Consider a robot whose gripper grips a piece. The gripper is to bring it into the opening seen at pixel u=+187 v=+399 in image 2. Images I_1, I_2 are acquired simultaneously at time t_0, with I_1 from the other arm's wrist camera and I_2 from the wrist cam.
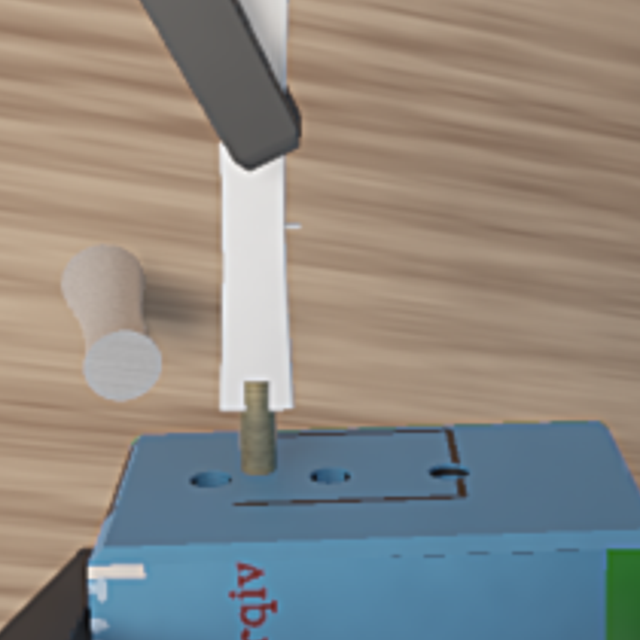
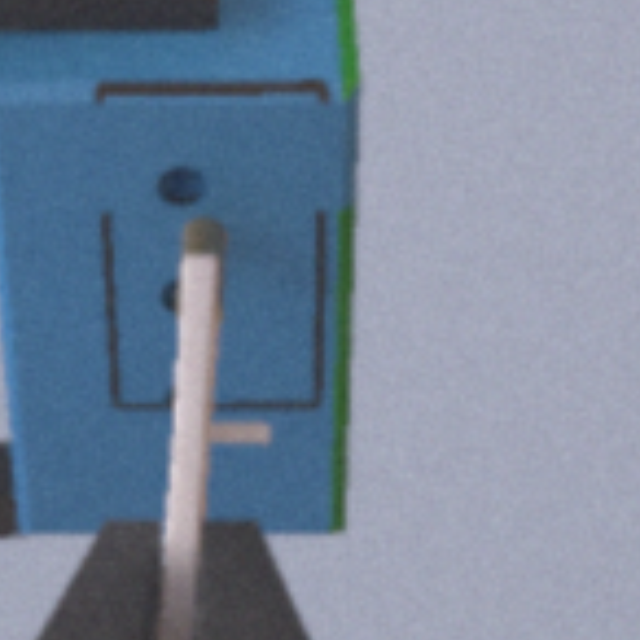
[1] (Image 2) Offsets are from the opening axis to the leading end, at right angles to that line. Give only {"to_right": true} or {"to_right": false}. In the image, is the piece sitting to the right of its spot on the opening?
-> {"to_right": true}
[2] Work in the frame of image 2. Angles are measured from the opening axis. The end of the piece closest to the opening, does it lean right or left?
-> It leans right.
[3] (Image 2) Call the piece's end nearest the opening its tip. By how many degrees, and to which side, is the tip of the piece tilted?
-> 1.8° to the right
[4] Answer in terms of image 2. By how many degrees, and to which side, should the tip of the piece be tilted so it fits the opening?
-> 1.8° to the left
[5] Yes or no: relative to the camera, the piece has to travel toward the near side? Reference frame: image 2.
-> No
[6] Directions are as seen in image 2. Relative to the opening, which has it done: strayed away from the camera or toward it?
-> toward
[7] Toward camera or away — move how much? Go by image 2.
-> 19.1 mm away from the camera.
